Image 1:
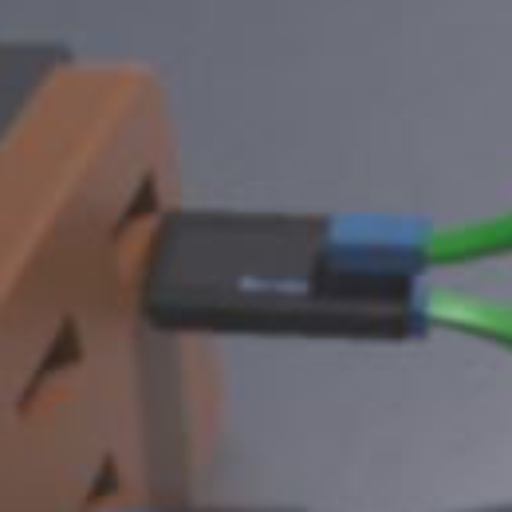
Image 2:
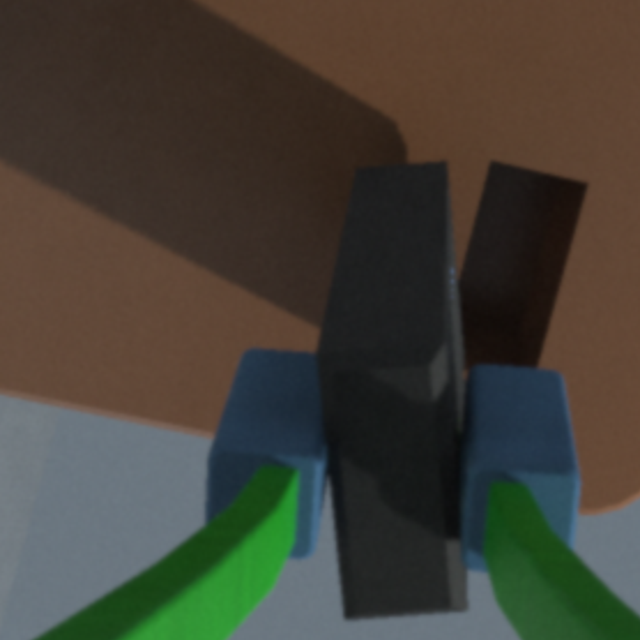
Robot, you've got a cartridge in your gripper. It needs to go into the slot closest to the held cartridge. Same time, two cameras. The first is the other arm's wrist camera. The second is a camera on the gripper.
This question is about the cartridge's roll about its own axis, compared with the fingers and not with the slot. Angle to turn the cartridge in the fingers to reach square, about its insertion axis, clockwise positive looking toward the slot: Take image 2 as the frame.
+9°
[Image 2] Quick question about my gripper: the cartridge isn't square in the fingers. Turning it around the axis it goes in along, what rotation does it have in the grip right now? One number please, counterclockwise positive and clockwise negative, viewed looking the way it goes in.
9°
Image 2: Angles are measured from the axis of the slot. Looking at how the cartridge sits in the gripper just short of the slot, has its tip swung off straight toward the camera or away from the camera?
Its tip has swung 2° toward the camera.
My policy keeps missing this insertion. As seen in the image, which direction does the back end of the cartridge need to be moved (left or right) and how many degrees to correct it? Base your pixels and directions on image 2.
Right, 4 degrees
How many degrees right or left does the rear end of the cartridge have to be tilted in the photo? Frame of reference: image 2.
4° right.
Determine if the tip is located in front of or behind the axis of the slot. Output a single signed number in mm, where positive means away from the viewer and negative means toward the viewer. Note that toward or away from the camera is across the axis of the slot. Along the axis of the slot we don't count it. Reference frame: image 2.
-5.0
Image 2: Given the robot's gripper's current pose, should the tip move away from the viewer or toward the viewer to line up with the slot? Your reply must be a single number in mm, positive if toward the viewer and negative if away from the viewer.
-5.0
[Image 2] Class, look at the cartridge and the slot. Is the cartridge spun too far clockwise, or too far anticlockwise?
anticlockwise
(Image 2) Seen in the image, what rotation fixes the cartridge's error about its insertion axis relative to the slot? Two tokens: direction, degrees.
clockwise 19
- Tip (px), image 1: x=155, y=269
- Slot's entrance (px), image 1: x=137, y=223
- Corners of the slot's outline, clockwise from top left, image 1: x=150, y=165, x=160, y=212, x=123, y=285, x=111, y=236
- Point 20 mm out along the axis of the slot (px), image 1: x=227, y=226
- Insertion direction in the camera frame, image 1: [-0.99, -0.03, 0.14]
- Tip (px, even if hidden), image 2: x=411, y=260
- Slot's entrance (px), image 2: x=511, y=274
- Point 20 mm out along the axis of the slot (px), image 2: x=530, y=331
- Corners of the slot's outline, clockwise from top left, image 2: x=490, y=159, x=588, y=183, x=532, y=385, x=436, y=364
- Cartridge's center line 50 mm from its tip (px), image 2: x=395, y=453
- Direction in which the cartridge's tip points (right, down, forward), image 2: [-0.01, -0.21, 0.98]
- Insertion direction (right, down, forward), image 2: [-0.08, -0.17, 0.98]
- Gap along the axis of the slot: 1.4 mm
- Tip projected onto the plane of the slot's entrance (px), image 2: x=410, y=257
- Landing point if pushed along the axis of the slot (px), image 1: x=149, y=269
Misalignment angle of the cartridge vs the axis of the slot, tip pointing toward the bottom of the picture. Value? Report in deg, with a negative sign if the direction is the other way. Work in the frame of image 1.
0
